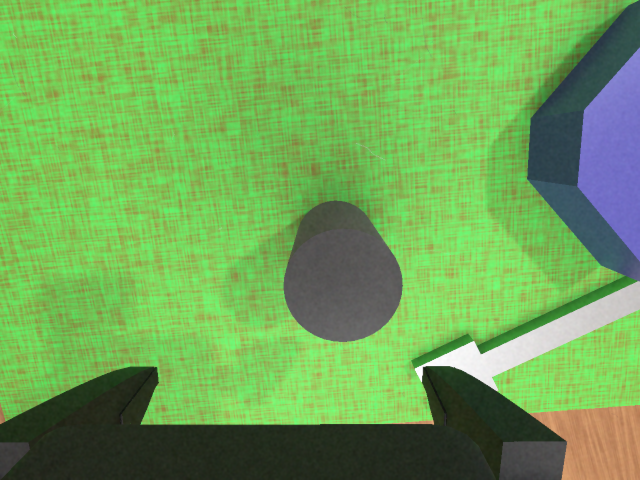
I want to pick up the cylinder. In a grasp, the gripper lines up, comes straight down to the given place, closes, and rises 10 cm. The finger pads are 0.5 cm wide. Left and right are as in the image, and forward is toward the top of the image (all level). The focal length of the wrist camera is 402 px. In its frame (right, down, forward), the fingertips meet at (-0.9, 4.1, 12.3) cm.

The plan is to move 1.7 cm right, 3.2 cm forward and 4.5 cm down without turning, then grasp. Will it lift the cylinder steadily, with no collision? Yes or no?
Yes
